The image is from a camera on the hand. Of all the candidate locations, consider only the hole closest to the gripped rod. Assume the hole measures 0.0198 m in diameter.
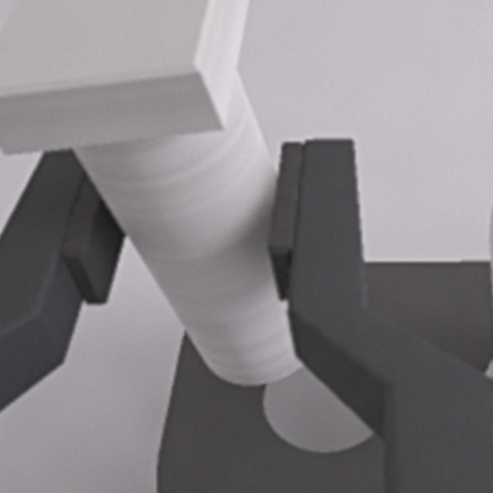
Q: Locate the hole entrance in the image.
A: (329, 388)
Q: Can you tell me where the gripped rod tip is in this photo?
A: (263, 326)
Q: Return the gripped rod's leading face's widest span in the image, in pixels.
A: 133 px
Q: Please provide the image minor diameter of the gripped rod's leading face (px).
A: 104 px
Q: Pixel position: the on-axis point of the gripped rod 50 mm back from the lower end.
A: (118, 31)
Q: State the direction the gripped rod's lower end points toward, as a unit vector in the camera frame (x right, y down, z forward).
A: [0.13, 0.67, 0.73]
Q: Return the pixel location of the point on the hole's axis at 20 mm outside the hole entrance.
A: (317, 313)
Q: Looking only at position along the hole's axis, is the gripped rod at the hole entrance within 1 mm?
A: No
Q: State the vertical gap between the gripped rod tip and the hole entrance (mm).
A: 17 mm
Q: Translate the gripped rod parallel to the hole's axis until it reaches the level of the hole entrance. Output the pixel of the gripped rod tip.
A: (278, 386)
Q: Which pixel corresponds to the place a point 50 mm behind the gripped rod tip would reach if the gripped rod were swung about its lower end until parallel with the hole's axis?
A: (190, 28)
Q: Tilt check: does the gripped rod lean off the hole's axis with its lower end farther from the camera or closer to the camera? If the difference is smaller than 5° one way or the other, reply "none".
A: none
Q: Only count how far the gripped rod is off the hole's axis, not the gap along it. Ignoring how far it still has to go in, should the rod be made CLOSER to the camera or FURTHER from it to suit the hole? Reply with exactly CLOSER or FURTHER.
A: CLOSER
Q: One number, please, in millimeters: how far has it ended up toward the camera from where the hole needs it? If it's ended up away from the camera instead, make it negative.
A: -2 mm
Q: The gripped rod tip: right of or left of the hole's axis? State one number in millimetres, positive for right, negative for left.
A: -7
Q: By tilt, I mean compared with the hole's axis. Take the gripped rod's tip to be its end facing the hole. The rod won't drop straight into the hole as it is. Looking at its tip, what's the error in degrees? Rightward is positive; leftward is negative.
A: +7°
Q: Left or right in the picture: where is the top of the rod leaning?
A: Left
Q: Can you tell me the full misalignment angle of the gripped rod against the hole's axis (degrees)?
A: 8°
